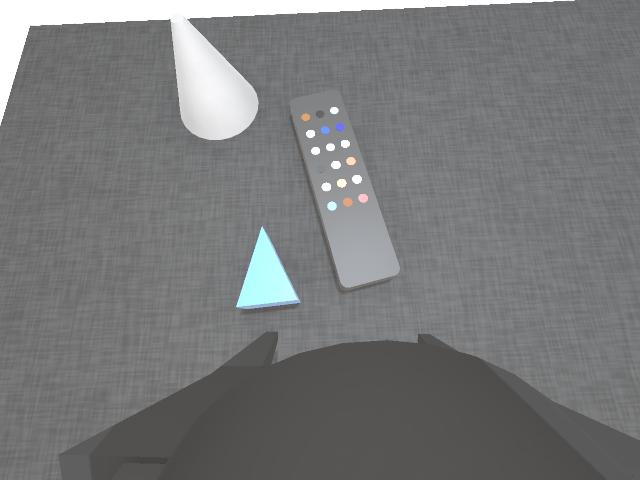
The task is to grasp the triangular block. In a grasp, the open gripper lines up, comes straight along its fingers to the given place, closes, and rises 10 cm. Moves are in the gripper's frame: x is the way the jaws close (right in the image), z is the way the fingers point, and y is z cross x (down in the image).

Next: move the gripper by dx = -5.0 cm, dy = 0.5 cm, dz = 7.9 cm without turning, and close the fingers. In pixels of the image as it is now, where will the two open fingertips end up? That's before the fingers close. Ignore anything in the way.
(226, 289) and (314, 290)

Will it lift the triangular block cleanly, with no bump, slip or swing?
Yes.
